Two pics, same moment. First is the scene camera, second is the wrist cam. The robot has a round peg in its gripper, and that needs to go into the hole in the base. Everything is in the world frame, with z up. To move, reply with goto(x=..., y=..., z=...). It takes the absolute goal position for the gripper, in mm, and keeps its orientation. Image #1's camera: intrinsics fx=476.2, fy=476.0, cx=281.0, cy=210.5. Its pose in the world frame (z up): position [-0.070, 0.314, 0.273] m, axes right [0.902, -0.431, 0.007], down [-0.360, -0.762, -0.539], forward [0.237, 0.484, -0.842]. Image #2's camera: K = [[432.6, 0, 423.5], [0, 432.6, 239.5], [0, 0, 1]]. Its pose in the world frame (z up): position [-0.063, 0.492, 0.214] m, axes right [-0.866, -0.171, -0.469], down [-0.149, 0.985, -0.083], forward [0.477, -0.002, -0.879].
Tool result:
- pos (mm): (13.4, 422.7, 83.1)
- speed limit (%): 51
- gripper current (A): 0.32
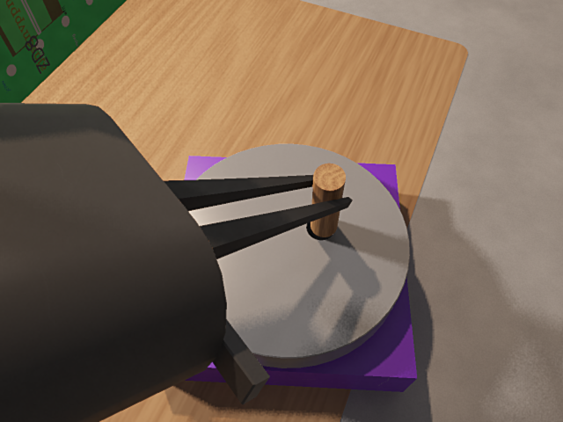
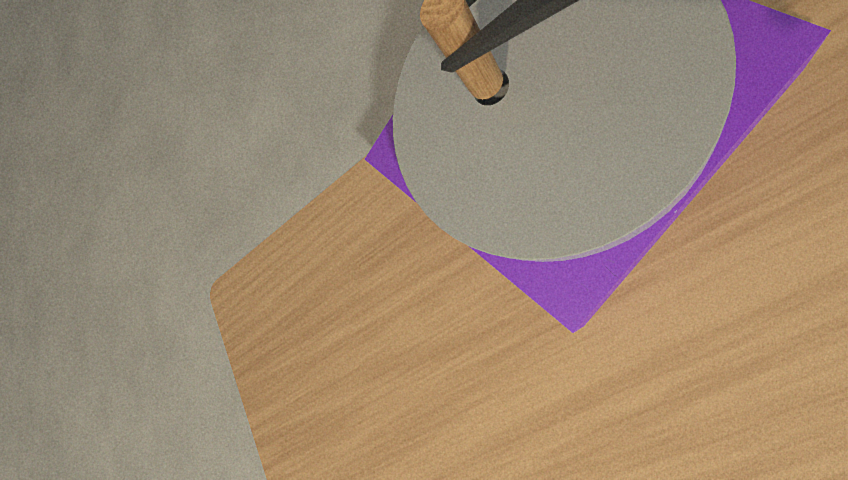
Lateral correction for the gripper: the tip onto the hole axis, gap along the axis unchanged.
goto(x=12.0, y=423.5, z=83.1)
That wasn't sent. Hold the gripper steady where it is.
goto(x=13.4, y=422.7, z=83.1)
